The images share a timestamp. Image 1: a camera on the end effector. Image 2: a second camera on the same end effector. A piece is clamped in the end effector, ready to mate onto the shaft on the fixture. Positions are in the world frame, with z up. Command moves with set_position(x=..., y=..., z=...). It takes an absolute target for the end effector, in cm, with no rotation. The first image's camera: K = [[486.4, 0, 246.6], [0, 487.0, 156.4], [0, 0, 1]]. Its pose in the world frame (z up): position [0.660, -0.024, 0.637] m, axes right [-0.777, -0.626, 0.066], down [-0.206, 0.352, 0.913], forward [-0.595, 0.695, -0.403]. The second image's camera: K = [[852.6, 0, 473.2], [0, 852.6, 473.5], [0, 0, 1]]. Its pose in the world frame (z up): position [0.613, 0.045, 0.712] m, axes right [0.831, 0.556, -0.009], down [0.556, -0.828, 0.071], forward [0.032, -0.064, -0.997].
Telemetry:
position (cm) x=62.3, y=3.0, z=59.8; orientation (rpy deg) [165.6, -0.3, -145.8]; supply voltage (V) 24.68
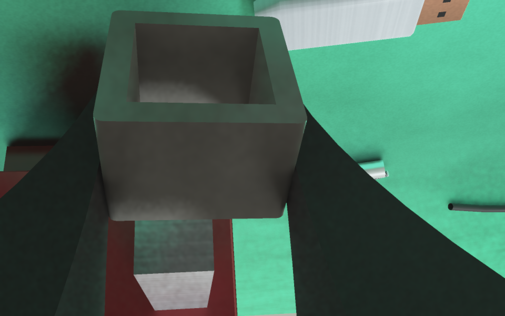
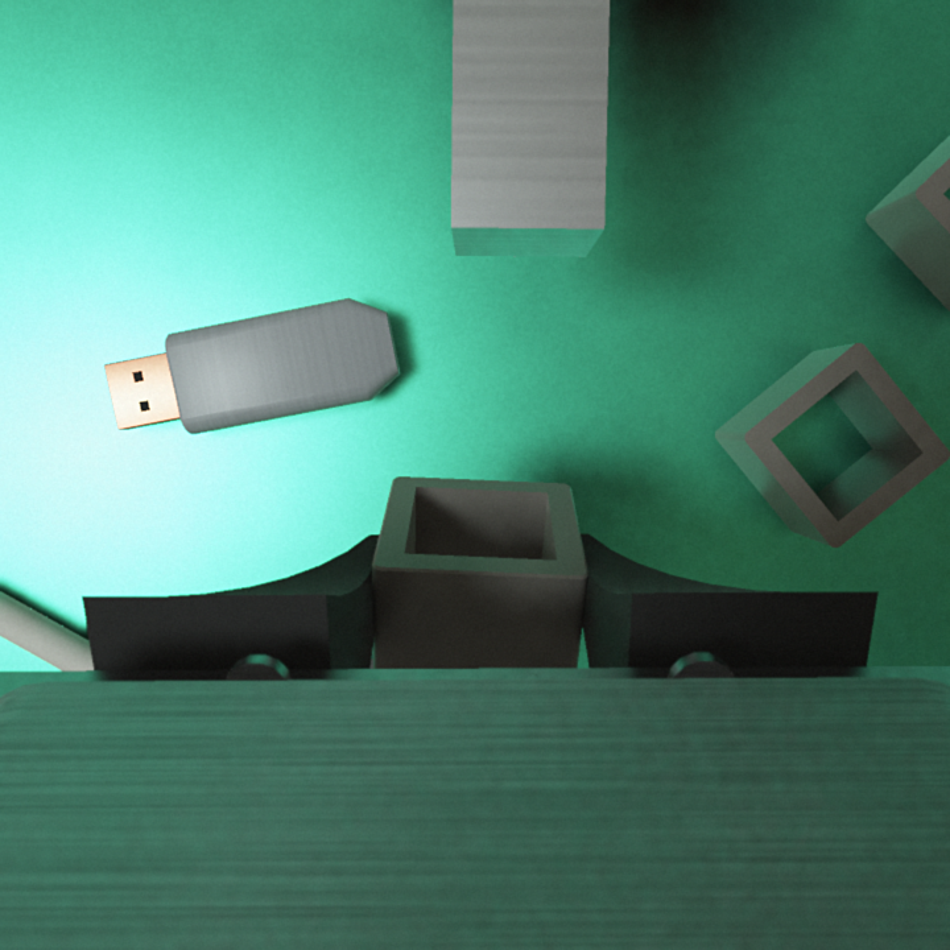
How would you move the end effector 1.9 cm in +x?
set_position(x=64.2, y=3.0, z=59.8)
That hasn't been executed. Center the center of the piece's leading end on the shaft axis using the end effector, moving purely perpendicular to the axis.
set_position(x=62.7, y=3.3, z=60.1)
